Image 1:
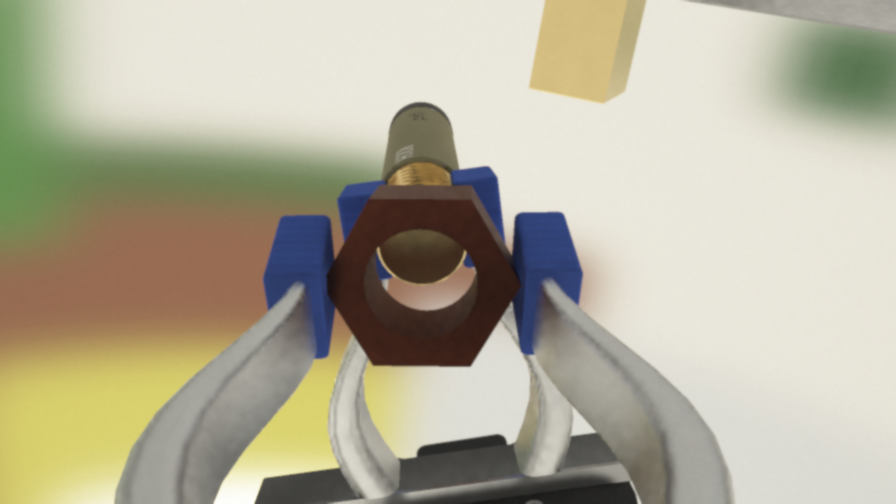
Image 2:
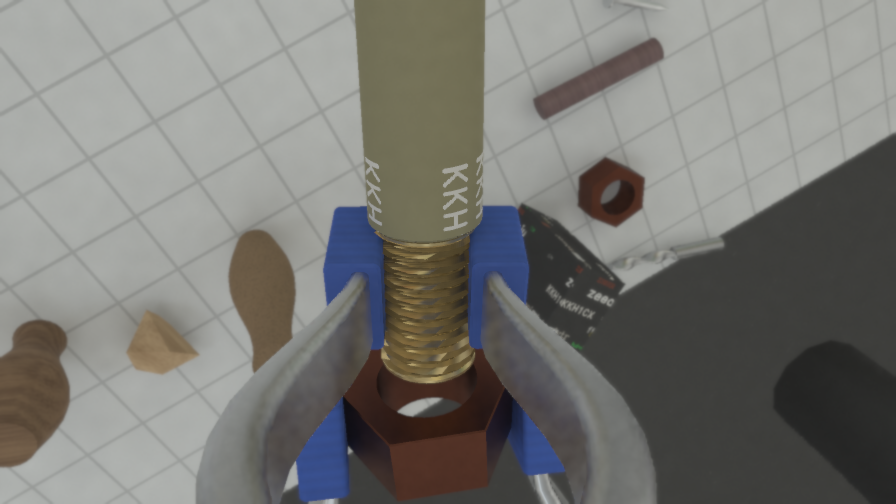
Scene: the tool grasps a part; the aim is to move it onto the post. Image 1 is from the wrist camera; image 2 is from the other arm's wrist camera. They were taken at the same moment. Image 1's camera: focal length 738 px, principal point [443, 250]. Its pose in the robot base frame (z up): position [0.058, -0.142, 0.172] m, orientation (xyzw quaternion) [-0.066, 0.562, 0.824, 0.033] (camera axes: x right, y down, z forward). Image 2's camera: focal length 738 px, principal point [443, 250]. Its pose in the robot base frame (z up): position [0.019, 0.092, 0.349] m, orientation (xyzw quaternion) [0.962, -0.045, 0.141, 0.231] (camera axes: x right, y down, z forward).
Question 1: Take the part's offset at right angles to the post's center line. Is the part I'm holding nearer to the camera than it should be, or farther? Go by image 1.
It's farther than it should be.
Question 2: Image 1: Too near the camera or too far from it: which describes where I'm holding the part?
Too far from it.
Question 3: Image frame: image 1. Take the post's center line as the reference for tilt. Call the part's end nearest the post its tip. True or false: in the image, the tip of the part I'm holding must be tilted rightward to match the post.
False
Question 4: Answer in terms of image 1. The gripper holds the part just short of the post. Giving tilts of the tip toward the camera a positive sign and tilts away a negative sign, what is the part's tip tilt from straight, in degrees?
-8°
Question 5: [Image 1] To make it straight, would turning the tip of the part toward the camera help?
Yes
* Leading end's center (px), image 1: [426, 262]
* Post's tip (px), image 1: [422, 244]
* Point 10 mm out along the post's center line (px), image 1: [422, 262]
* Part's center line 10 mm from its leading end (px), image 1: [423, 275]
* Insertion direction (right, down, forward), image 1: [-0.03, -0.37, 0.93]
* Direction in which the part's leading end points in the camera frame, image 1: [0.04, -0.24, 0.97]
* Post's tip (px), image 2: [428, 356]
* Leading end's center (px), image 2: [426, 378]
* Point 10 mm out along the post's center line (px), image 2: [429, 395]
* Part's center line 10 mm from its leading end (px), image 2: [429, 411]
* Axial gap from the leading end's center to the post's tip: 3.6 mm
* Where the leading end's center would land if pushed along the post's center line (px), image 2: [426, 364]
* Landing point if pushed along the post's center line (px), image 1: [426, 255]
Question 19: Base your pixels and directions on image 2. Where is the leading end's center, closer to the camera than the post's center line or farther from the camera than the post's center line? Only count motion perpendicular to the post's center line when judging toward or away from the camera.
Closer
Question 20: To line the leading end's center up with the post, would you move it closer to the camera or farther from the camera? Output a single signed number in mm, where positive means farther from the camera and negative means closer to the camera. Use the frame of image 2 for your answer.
2.5
